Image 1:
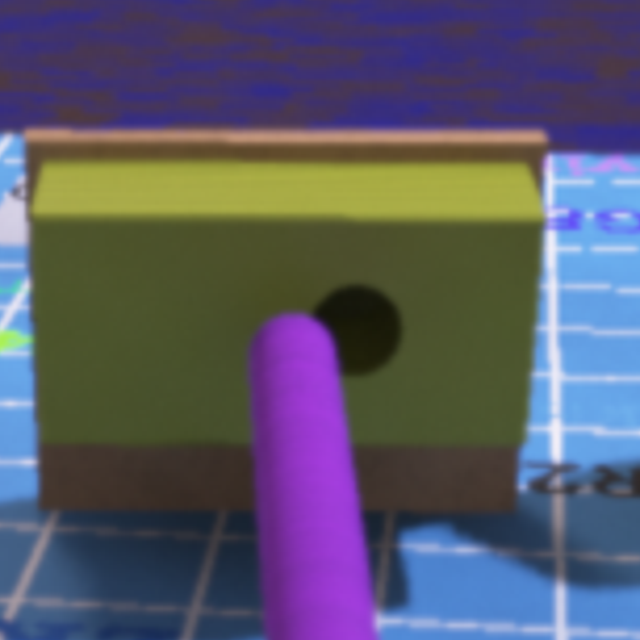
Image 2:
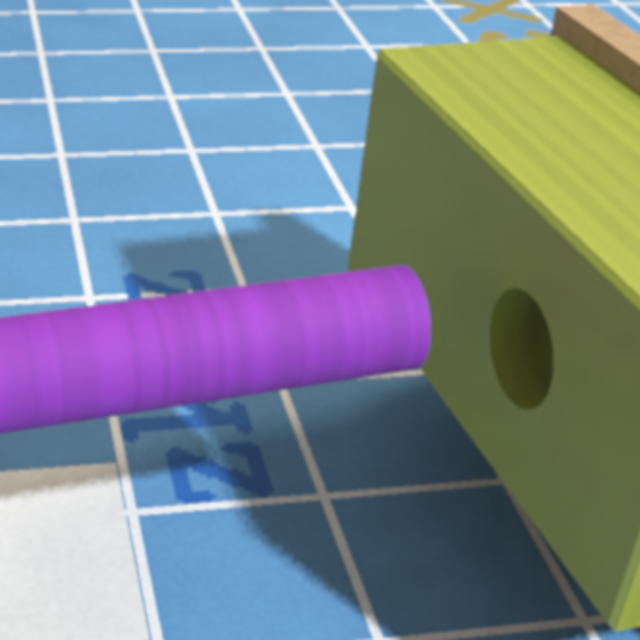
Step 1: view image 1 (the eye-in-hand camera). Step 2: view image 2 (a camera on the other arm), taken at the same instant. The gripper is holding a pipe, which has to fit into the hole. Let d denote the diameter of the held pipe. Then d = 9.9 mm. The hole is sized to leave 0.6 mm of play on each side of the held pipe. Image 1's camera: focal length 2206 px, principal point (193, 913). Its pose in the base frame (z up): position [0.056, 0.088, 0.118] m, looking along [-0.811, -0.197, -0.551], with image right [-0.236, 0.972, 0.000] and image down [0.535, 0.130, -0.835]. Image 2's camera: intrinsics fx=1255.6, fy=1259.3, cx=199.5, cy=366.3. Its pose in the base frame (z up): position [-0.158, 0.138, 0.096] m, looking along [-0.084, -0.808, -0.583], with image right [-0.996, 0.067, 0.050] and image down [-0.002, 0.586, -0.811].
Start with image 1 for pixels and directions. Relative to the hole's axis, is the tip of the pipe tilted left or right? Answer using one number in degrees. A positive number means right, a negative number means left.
-1
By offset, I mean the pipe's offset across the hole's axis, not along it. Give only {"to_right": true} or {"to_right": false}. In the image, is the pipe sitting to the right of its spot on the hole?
{"to_right": false}
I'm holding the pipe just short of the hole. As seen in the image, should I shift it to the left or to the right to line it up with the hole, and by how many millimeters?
To the right, 7.7 mm
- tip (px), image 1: (291, 357)
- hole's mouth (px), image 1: (355, 331)
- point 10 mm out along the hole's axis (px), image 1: (359, 360)
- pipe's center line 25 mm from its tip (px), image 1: (300, 438)
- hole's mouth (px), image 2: (520, 349)
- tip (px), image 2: (406, 317)
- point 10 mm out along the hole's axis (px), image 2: (419, 363)
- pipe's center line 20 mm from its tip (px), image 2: (204, 346)
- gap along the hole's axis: 7.8 mm
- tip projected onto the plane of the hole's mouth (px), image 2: (480, 307)
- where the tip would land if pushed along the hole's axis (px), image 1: (289, 335)
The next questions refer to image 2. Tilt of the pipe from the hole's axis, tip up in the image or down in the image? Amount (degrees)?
1 degree up
